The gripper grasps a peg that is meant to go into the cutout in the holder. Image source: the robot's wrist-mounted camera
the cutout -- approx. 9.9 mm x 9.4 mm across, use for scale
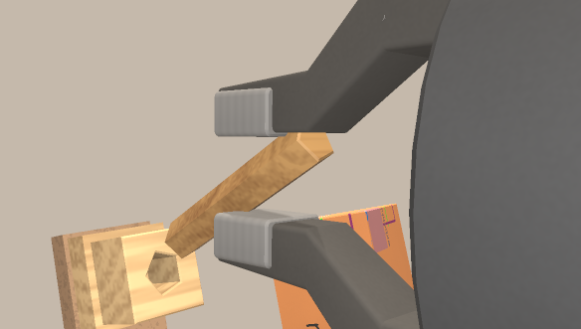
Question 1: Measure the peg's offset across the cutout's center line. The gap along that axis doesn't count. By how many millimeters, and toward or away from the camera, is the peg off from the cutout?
4.6 mm away from the camera.
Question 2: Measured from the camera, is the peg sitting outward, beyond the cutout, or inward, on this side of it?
Outward
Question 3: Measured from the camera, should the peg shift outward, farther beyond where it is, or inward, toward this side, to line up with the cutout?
Inward
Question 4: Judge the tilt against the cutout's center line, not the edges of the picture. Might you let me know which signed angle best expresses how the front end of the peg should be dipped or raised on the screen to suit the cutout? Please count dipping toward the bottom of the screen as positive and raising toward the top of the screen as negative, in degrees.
-17°
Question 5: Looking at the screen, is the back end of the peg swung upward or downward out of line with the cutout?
upward
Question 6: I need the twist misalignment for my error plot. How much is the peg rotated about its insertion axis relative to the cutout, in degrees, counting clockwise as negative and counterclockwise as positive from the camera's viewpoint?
-3°
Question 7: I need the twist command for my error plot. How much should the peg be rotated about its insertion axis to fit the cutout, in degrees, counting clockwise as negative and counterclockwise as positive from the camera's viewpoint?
3°
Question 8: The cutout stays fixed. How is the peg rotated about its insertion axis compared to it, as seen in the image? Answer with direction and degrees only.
clockwise 3 degrees
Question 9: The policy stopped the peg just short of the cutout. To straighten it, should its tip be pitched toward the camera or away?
Its tip should be pitched toward the camera.
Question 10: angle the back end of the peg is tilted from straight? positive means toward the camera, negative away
+2°
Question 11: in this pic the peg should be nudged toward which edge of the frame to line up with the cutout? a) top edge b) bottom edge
b
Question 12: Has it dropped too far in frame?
No
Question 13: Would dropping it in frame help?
Yes
